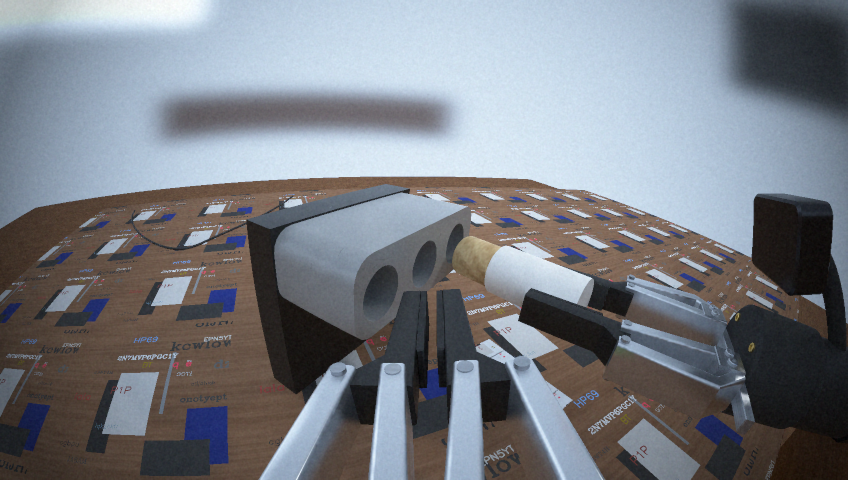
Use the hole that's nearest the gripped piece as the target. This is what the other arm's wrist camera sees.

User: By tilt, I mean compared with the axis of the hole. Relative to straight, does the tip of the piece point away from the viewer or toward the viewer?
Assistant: away

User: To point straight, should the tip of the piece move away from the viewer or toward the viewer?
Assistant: toward

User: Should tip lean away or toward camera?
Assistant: toward

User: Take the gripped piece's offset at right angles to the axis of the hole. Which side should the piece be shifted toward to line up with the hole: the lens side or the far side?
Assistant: the lens side

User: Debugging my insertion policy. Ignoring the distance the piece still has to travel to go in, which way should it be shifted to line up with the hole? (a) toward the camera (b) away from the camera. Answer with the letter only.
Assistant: a

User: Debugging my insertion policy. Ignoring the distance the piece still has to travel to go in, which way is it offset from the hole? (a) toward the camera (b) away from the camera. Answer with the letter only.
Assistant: b

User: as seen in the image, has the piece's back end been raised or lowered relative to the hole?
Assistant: it's been lowered.

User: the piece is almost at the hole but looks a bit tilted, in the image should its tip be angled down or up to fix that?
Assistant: its tip should be angled down.

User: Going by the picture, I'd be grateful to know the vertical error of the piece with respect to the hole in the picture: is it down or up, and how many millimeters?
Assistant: Down, 5 mm

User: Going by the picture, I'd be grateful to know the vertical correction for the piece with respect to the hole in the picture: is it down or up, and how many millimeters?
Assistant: Up, 5 mm

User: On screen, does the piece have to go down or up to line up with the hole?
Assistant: Up
